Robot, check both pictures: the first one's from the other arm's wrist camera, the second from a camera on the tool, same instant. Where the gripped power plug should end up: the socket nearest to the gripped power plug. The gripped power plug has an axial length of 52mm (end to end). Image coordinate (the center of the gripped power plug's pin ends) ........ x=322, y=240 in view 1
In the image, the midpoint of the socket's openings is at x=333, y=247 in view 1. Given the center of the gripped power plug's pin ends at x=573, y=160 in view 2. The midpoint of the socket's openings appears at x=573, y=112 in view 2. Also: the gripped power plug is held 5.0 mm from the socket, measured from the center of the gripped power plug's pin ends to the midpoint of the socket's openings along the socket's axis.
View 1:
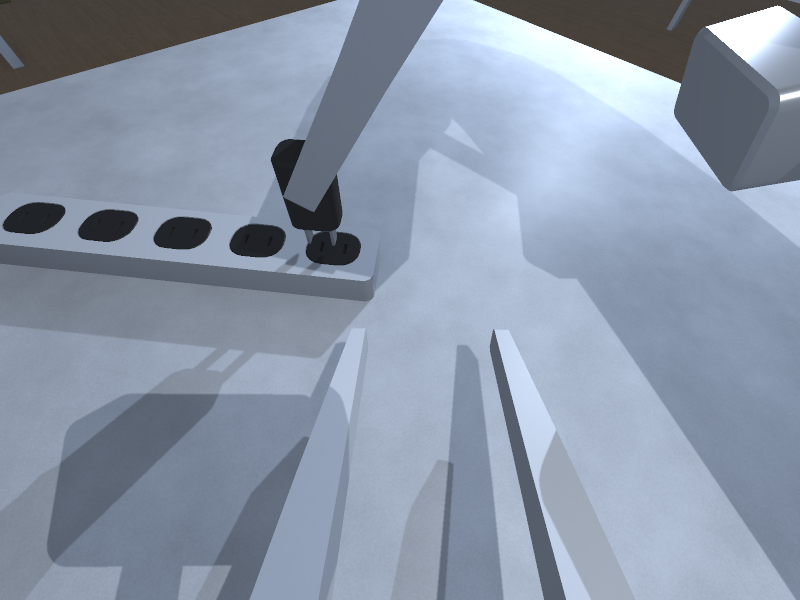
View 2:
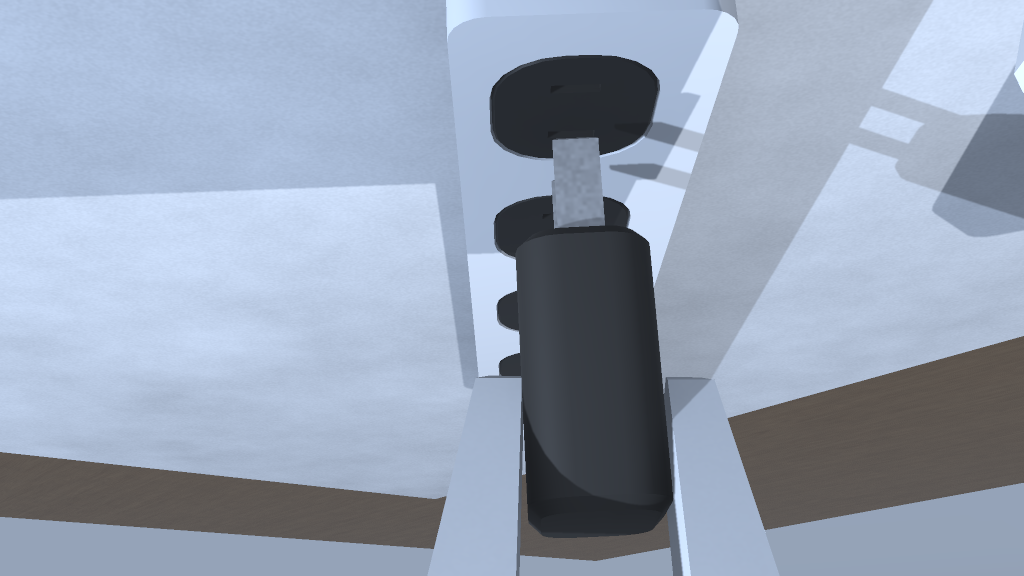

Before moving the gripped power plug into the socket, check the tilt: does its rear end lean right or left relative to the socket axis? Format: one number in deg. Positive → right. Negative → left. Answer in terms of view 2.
0

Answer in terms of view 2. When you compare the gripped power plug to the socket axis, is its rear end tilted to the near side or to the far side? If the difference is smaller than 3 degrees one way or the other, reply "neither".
neither

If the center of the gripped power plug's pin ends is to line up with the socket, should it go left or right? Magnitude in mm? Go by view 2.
0.4 mm right

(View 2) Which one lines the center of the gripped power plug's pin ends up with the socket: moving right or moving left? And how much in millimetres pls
0.4 mm right

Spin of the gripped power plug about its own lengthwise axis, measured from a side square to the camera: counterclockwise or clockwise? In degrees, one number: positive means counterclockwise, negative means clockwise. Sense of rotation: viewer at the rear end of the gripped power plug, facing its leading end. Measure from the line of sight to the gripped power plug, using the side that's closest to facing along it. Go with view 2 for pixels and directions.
-3

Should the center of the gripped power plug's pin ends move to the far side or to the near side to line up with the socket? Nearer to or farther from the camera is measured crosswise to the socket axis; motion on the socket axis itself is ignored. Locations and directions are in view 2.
Near side

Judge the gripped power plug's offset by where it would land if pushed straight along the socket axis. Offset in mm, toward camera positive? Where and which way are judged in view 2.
-4.9 mm
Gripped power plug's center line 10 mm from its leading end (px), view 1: x=319, y=226
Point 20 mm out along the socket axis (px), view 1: x=327, y=220
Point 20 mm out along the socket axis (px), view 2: x=582, y=242
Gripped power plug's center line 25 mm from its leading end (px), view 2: x=585, y=324
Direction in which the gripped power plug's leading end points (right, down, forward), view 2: [-0.04, -0.93, 0.36]
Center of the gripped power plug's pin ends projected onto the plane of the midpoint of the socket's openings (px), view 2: x=571, y=129
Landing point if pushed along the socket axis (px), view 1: x=324, y=246

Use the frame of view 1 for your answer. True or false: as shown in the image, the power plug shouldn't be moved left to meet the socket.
True
